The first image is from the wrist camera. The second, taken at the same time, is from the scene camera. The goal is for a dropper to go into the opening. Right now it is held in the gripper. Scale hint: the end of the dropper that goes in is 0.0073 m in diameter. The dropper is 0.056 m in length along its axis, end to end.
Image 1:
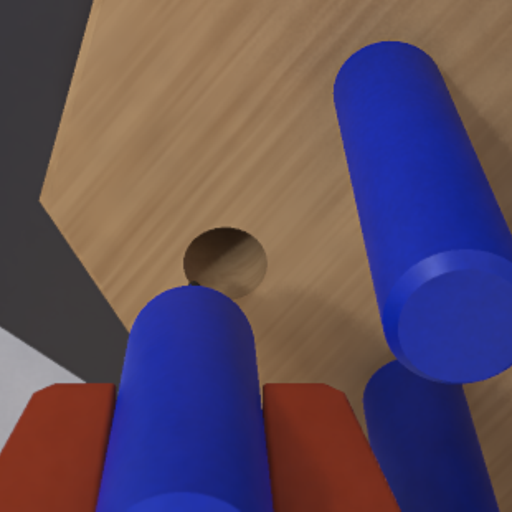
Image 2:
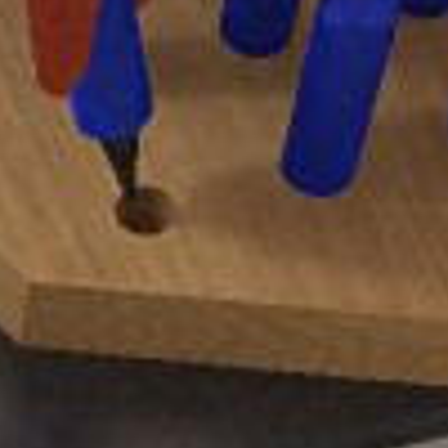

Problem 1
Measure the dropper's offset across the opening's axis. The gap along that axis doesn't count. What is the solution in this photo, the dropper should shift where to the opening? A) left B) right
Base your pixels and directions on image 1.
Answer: B

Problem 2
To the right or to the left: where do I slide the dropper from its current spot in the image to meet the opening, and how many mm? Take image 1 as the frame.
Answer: To the right, 3.5 mm

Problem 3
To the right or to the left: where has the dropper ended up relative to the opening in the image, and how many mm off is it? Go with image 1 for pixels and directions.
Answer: To the left, 3.5 mm

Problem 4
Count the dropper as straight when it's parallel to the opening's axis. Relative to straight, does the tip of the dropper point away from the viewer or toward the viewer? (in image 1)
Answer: away

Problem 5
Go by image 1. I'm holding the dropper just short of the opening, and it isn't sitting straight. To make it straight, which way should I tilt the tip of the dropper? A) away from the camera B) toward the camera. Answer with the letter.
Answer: B

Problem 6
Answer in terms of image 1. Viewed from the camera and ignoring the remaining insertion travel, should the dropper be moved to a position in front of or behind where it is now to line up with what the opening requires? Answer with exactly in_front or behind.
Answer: behind

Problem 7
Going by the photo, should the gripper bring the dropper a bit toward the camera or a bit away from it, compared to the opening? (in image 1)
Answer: A bit away from the camera, 1.1 mm.
